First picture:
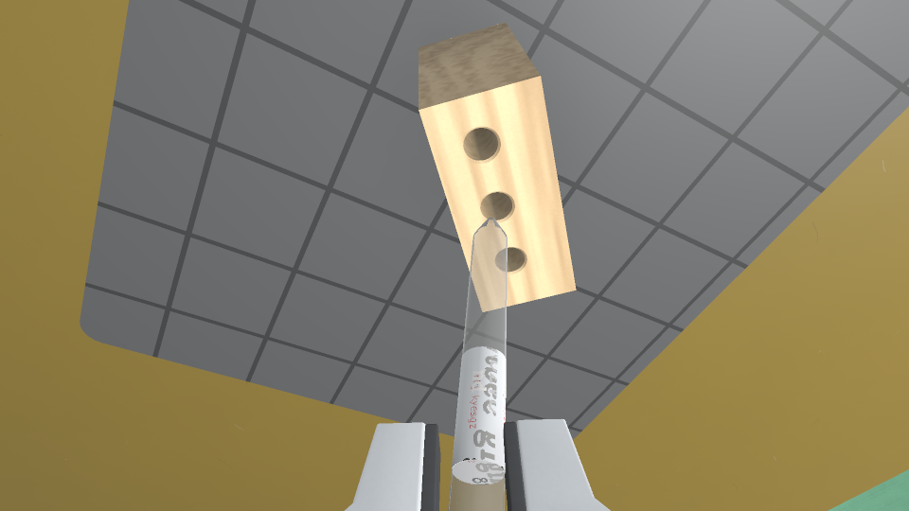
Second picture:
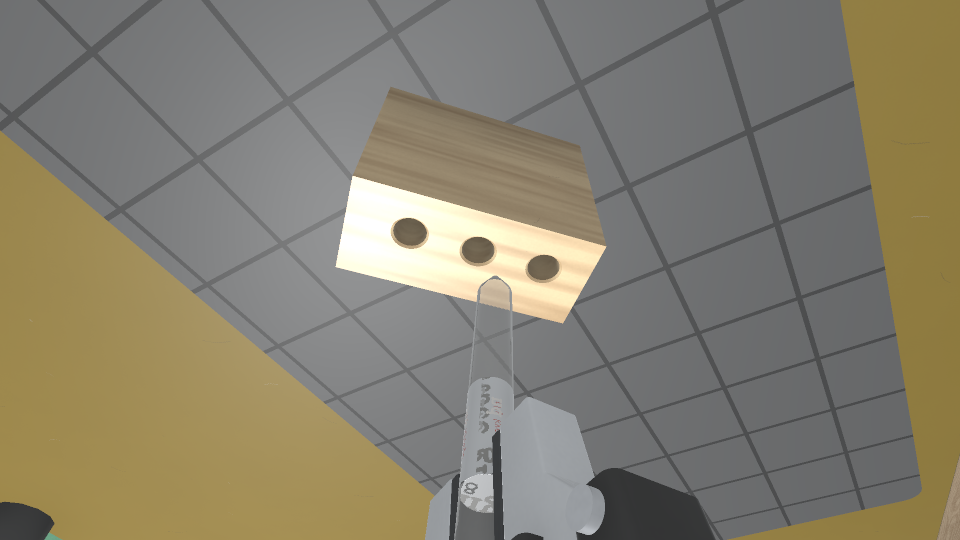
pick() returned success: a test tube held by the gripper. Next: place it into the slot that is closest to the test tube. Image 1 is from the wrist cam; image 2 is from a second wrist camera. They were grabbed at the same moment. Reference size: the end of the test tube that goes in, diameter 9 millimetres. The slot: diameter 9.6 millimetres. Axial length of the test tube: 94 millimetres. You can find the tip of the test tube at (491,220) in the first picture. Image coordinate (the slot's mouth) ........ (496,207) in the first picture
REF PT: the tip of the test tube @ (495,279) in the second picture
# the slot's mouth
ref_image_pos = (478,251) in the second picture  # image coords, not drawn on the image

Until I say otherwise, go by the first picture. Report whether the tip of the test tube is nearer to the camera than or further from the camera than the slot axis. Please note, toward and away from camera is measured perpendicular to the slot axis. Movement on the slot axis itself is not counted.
nearer
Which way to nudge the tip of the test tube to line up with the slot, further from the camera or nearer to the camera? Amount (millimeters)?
5 mm further
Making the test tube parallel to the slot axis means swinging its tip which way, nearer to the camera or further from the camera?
further
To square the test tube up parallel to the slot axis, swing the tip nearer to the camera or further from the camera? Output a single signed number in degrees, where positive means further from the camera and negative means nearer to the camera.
+4.3
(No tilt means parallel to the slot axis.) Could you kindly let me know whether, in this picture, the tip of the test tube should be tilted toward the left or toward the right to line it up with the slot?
The tip should be tilted toward the left.
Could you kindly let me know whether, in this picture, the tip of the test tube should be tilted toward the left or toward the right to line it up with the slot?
The tip should be tilted toward the left.
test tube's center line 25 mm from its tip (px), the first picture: (487,285)
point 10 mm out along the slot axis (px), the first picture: (501,225)
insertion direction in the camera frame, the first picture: [-0.06, -0.58, 0.82]
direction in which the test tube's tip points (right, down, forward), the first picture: [0.08, -0.66, 0.75]
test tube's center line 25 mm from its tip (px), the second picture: (493,331)
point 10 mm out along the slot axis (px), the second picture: (477,273)
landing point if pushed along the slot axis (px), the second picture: (495,249)
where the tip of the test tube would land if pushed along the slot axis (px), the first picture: (485,196)
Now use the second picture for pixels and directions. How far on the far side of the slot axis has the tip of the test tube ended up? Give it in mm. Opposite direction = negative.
-1
